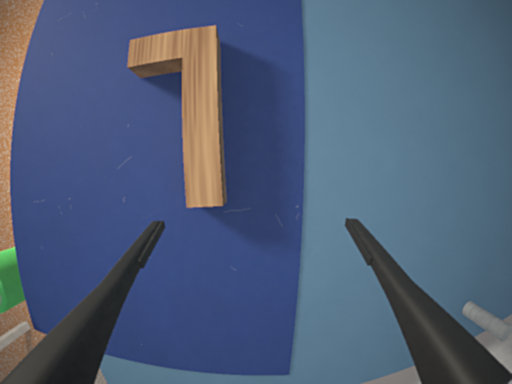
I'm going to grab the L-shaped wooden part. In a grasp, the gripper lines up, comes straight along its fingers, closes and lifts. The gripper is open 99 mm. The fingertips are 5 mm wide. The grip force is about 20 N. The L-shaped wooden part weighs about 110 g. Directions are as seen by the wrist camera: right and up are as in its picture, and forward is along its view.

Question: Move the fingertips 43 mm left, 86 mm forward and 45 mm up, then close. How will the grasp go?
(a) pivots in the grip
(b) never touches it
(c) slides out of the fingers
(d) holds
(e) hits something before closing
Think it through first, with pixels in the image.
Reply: Open fingertips: (153, 162) and (263, 159)
Their height above the table: 11 mm
Way in: clear.
The fingers overlap it by 21 mm from their tips.
Width at the pads: 29 mm
Once gripped, the pads press on it head-on.
Weight: about 110 g
Center of mass: (191, 96)
The pads can hold that.
Answer: d

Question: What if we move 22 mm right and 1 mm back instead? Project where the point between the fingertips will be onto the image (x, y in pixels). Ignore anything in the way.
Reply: (296, 223)

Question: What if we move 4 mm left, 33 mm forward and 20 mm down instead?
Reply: (248, 248)

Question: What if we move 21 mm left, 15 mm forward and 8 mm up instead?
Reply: (218, 207)

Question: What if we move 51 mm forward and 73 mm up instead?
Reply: (255, 116)
